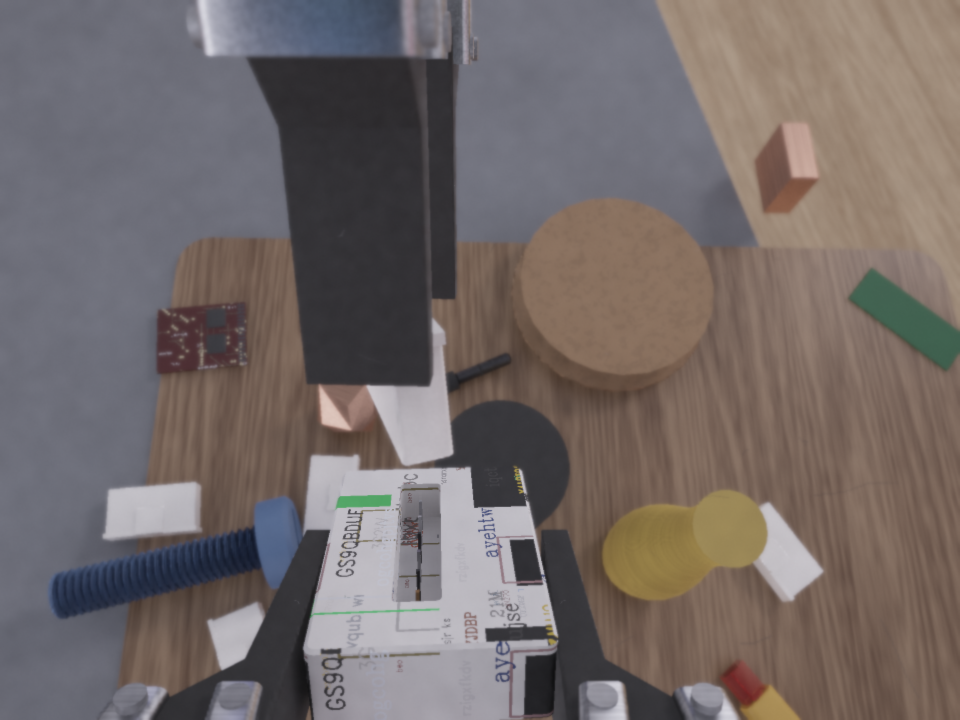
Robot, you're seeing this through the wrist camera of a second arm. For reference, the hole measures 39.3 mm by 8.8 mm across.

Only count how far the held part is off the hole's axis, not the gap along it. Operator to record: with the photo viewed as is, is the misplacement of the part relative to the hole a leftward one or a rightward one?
Leftward

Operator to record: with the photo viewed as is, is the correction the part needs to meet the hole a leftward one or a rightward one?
Rightward

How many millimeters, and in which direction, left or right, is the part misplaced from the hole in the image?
2 mm, left

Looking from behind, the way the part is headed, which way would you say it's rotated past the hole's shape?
Counterclockwise.

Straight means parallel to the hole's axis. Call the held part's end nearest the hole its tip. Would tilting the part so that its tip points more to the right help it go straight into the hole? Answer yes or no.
no

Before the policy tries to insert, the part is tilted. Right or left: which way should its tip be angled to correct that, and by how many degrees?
Left, 4 degrees

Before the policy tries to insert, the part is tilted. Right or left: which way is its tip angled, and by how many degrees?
Right, 4 degrees

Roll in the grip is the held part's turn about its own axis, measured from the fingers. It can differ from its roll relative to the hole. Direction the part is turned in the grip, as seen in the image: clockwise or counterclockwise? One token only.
counterclockwise

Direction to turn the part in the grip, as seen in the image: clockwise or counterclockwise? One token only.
clockwise
